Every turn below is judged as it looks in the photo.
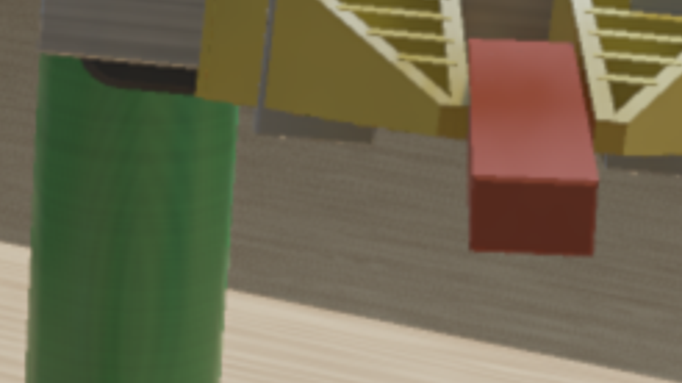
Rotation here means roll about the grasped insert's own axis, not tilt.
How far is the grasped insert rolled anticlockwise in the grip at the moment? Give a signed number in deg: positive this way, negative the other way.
4
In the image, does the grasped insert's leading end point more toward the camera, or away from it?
Toward
